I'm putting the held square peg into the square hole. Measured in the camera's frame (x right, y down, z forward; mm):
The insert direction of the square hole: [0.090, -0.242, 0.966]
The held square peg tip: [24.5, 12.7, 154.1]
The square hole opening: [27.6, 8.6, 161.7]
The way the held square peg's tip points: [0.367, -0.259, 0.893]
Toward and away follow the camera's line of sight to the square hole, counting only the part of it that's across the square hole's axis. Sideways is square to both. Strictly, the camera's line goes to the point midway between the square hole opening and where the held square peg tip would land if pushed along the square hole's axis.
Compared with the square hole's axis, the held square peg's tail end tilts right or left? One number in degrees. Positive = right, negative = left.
-16
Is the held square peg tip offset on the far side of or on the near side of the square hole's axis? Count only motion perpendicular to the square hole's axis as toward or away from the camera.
Far side
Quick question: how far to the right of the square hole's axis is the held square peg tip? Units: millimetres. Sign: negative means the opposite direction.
-2.7
